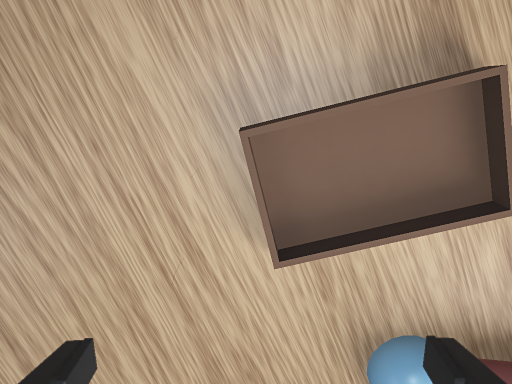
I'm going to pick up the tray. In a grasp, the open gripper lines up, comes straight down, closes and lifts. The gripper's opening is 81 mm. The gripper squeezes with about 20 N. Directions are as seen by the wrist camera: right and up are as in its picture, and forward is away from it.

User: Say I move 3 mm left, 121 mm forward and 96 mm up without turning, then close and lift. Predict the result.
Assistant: The fingers miss it, and close on air.

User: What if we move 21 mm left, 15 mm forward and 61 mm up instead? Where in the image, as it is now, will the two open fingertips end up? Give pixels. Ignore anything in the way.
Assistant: [43, 117] and [327, 114]

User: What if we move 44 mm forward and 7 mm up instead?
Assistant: [146, 281] and [371, 280]

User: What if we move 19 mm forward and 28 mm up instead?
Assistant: [121, 231] and [396, 228]
